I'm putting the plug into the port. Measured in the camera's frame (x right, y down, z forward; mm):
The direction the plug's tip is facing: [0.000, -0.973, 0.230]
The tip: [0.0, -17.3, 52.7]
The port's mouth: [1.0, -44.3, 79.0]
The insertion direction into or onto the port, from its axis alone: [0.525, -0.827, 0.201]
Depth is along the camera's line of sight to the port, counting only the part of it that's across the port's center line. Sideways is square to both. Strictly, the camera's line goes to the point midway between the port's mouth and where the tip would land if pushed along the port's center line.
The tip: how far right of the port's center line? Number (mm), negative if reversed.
7.6
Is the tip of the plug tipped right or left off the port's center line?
Left
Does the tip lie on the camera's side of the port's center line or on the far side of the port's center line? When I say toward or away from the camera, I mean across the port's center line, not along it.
Camera's side
